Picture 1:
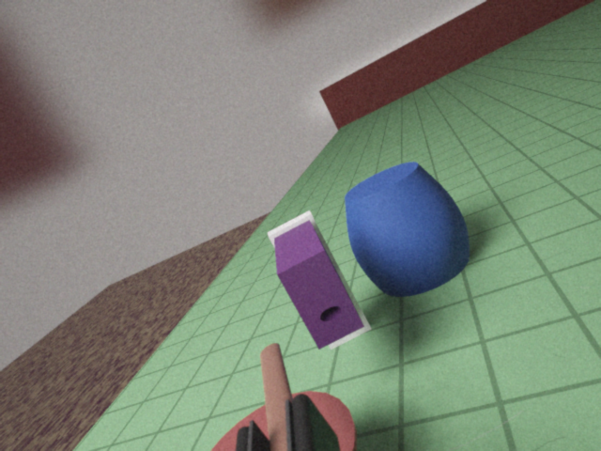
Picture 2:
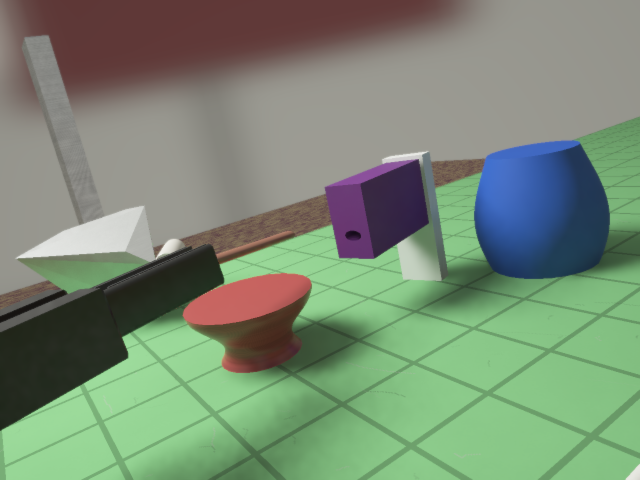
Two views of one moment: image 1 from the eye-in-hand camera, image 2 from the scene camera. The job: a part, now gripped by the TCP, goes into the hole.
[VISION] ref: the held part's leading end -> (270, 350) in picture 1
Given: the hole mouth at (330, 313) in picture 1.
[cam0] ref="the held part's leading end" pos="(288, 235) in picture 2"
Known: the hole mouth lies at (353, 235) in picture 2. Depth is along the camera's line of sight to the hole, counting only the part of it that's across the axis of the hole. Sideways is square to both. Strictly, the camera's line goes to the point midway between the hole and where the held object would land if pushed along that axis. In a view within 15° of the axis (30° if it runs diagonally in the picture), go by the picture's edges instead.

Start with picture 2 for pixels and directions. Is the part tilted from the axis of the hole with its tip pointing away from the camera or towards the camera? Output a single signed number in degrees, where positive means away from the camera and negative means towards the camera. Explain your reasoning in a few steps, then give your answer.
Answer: If it were straight, the part would be seen about 45° from end-on
It's seen about 37° from end-on
Its back end leans 45 - 37 = 8° towards the camera, so its tip points away from the camera
=> 8
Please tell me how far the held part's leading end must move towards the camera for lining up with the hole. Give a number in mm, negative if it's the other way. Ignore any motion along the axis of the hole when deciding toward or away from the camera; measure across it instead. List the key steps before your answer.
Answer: Picture 2: tip at (288, 235), hole at (353, 235)
Picture 1: tip at (270, 350), hole at (330, 313)
Let g be the gap along the axis, d the offset away from picture 2's camera, and s the offset downward in picture 2
s ≈ -15.0 mm
In picture 2 it looks 28.4 mm out along the axis: 0.63 g + 0.78 d + 0.04 s = 28.4
In picture 1 it looks -26.2 mm across the axis (right is positive): -0.88 d + 0.47 s = -26.2
Solving: g = 19.1 mm, d = 21.8 mm
=> 21.8
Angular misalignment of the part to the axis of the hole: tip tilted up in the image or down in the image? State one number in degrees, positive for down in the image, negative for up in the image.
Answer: 3
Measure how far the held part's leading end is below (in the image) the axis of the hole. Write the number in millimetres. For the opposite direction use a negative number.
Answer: -15.0
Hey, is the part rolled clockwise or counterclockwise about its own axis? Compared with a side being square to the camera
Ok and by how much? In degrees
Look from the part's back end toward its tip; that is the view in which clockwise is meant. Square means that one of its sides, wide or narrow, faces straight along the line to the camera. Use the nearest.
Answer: 8° clockwise
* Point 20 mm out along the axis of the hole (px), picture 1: (338, 335)
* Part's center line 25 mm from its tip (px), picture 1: (274, 377)
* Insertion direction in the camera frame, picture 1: [-0.06, -0.20, 0.98]
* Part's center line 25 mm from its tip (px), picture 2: (257, 245)
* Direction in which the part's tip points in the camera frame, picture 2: [0.52, -0.20, 0.83]
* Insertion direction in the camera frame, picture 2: [0.60, -0.31, 0.74]
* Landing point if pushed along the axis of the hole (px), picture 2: (311, 224)
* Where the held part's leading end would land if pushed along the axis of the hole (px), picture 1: (269, 328)
